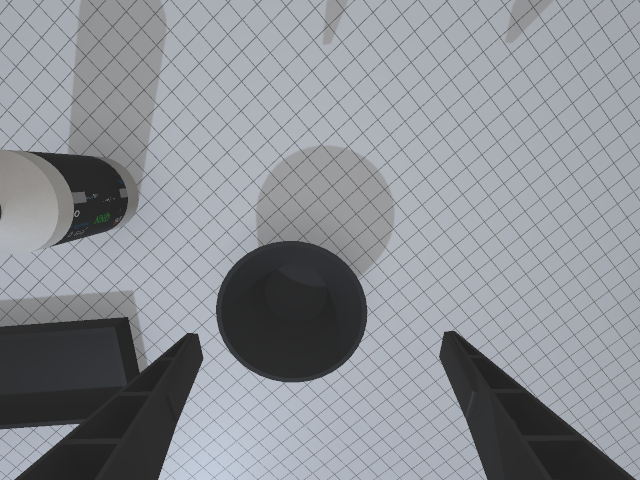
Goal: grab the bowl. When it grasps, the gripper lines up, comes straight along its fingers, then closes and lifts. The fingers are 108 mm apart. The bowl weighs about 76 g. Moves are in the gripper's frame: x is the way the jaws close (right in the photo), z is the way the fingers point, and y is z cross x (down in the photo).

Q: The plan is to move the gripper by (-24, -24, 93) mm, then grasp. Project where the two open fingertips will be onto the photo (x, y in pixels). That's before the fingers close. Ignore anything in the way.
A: (203, 217) and (365, 215)

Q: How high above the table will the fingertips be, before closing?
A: 36 mm

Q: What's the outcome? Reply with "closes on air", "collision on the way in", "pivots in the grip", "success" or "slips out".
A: closes on air
